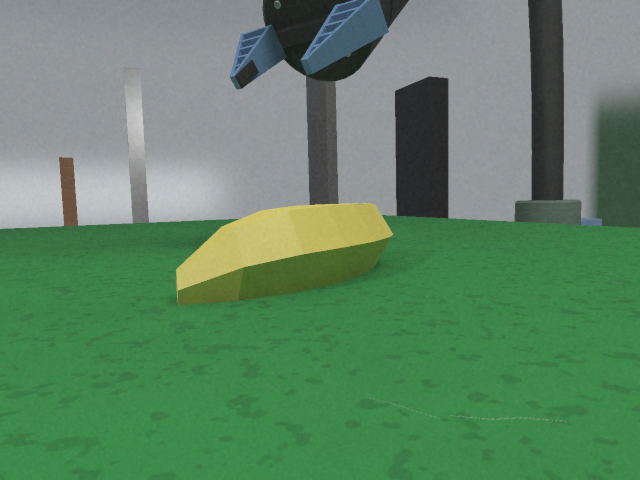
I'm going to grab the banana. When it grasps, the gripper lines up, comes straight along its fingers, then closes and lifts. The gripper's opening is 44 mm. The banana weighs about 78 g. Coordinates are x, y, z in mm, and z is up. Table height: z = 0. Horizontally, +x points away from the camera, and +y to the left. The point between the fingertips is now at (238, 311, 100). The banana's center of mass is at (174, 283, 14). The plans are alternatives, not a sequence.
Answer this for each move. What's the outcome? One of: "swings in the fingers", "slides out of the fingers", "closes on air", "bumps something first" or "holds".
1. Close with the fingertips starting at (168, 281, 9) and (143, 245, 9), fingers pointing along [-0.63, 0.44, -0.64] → bumps something first
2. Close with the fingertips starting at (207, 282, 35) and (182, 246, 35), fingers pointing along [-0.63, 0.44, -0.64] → closes on air
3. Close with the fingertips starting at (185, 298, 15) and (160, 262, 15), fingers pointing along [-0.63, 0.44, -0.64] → holds
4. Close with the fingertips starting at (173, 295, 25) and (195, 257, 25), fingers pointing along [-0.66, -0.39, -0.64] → bumps something first
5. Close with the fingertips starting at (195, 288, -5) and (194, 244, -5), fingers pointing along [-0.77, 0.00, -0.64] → bumps something first
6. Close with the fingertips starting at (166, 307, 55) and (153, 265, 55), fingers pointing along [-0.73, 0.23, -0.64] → closes on air
